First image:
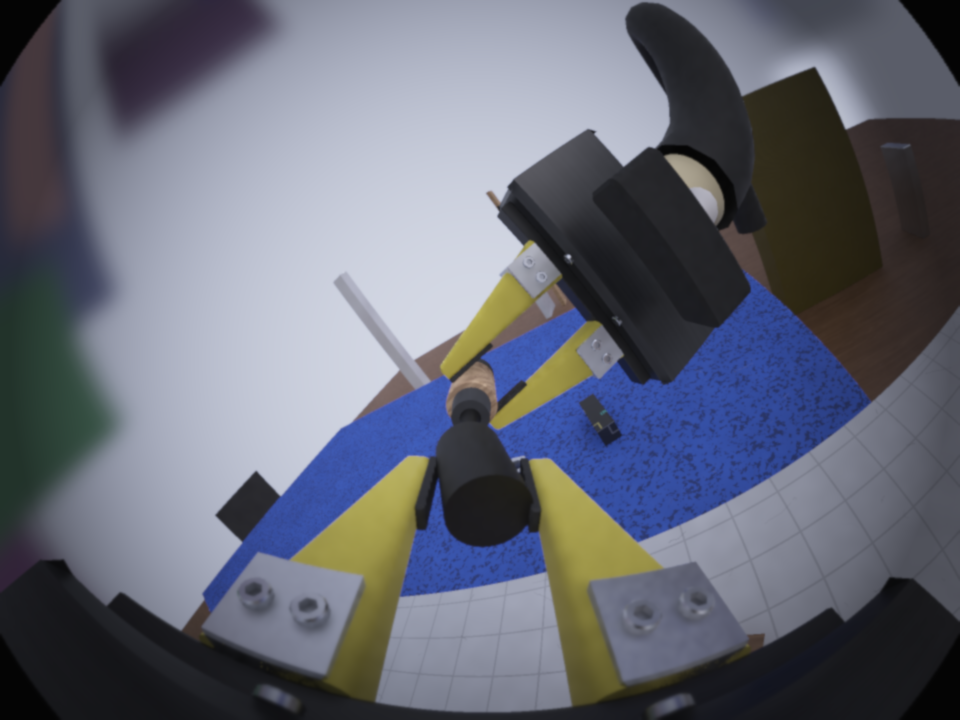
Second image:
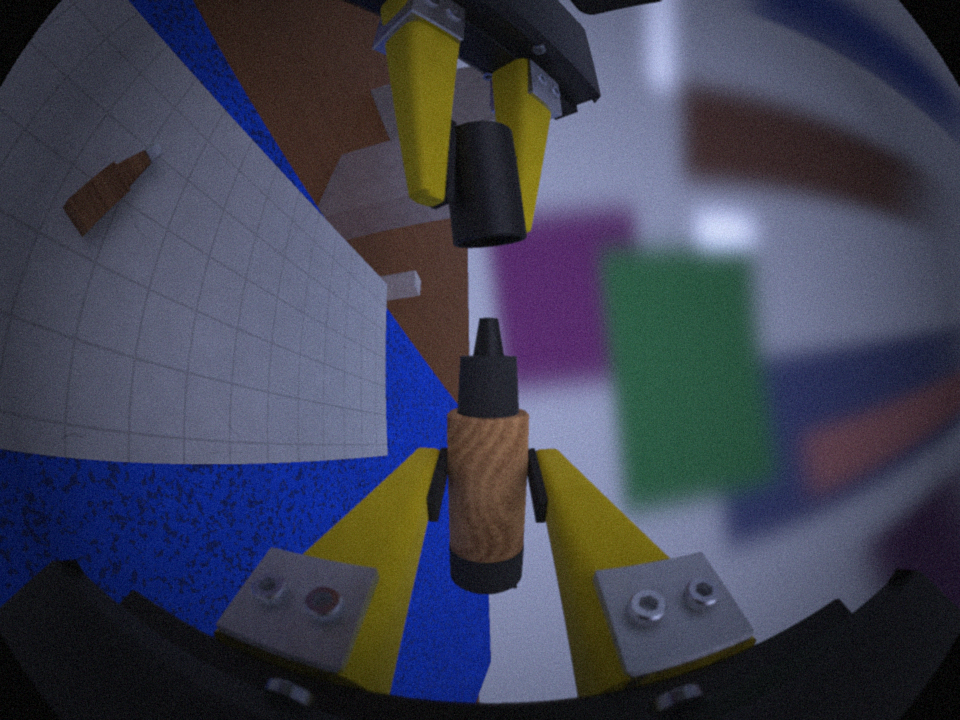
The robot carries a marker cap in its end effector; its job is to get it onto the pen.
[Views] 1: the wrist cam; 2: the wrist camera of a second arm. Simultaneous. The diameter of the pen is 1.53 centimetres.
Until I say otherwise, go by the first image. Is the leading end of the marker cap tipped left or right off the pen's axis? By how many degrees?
left, 10°
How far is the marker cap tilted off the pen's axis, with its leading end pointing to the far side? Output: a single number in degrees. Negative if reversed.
2
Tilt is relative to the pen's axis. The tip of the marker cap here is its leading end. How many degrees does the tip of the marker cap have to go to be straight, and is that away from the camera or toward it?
2°, toward the camera
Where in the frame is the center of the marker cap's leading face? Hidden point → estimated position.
(468, 451)
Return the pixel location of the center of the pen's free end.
(469, 428)
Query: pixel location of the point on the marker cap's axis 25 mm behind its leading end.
(485, 502)
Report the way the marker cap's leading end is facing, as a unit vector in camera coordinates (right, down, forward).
[-0.17, -0.18, 0.97]
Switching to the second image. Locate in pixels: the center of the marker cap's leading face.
(490, 241)
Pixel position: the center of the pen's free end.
(488, 318)
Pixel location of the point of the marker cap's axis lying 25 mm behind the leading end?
(479, 151)
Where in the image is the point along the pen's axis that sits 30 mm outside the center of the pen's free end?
(488, 203)
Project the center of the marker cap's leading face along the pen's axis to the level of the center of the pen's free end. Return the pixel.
(490, 318)
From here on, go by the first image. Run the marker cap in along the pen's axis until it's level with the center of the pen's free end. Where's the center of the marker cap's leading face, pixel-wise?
(470, 426)
